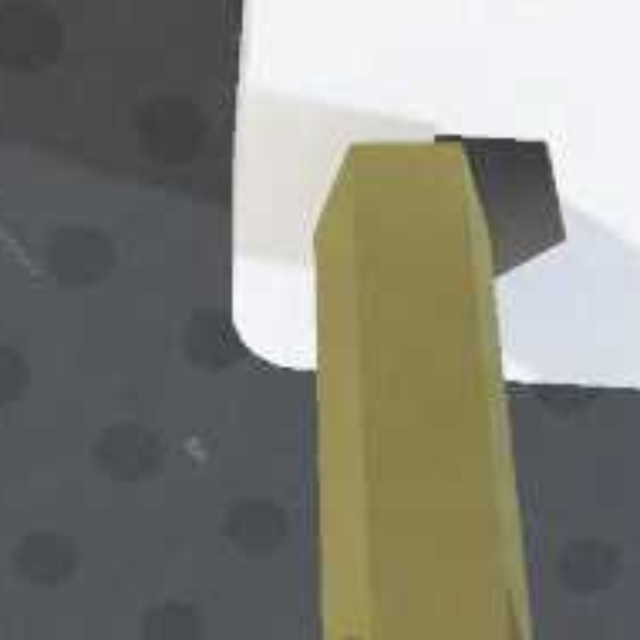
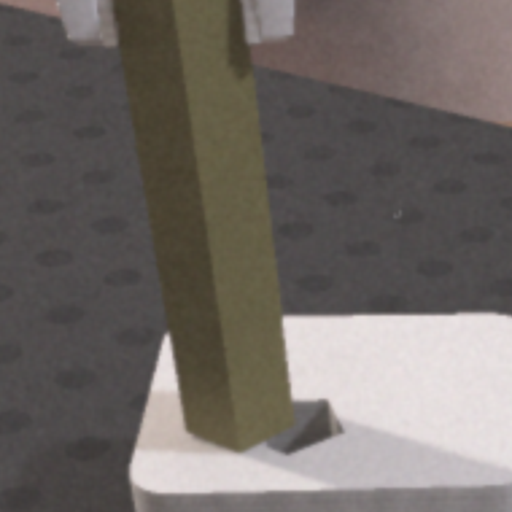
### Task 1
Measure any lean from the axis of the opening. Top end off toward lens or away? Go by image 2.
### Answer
toward
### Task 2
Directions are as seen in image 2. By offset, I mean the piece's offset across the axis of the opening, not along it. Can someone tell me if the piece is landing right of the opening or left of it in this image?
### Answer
It's landing left of it.
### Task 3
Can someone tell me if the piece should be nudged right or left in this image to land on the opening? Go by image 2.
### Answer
It should be nudged right.
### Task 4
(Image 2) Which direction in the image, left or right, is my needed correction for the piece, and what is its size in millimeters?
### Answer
Right, 7.8 mm
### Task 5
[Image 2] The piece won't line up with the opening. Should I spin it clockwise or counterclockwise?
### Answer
Spin it 4° clockwise.
